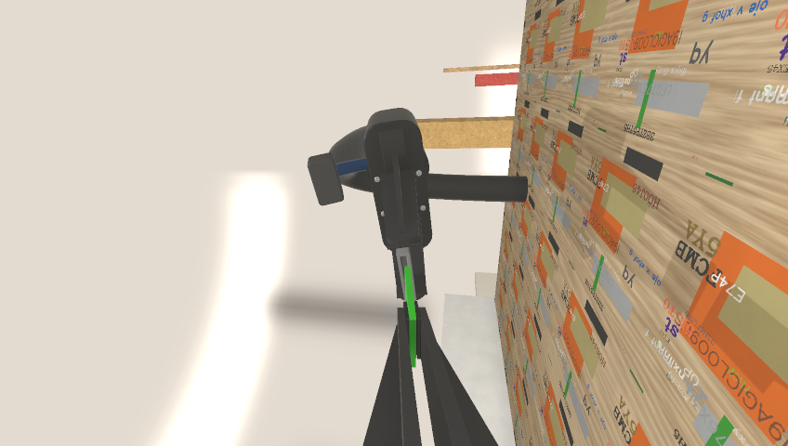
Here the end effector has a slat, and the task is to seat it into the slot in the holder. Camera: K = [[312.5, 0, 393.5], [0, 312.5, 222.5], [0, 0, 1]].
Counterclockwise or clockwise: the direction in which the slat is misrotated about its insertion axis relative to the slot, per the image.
clockwise
